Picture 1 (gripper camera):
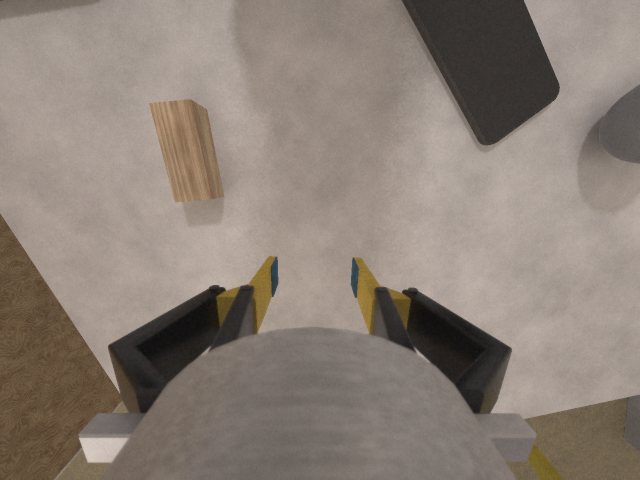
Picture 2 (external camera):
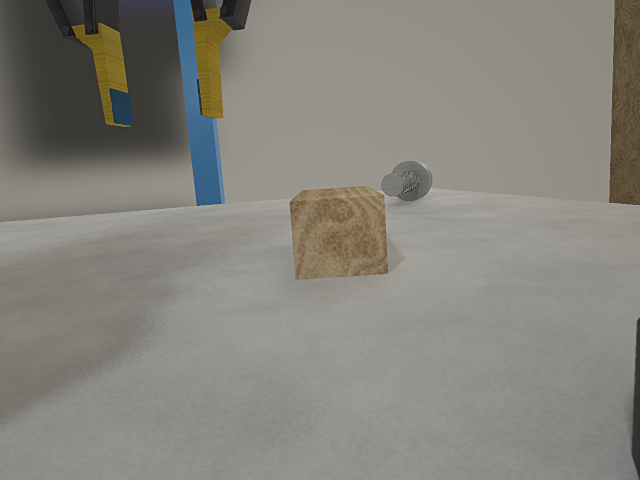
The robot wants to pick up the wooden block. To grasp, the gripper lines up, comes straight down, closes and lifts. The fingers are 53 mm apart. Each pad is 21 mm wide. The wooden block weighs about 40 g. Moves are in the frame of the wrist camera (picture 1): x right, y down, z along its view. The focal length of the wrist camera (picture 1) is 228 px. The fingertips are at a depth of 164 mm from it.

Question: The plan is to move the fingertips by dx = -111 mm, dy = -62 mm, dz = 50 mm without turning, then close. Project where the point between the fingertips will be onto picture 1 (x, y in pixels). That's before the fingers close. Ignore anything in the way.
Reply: [198, 197]

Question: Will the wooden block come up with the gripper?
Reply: Yes.

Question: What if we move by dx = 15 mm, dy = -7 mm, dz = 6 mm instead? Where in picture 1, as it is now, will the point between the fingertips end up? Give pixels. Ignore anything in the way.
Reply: [335, 260]

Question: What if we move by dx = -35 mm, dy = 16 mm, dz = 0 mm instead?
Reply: [265, 292]

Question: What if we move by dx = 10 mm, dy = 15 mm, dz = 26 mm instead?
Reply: [327, 284]

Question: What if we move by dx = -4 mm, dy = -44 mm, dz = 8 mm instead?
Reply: [309, 211]

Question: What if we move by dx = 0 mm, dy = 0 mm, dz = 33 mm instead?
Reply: [315, 265]

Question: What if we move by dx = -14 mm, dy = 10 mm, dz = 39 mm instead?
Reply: [300, 275]

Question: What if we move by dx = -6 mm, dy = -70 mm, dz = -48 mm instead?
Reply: [300, 146]

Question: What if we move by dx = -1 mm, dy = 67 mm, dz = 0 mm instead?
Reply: [314, 362]
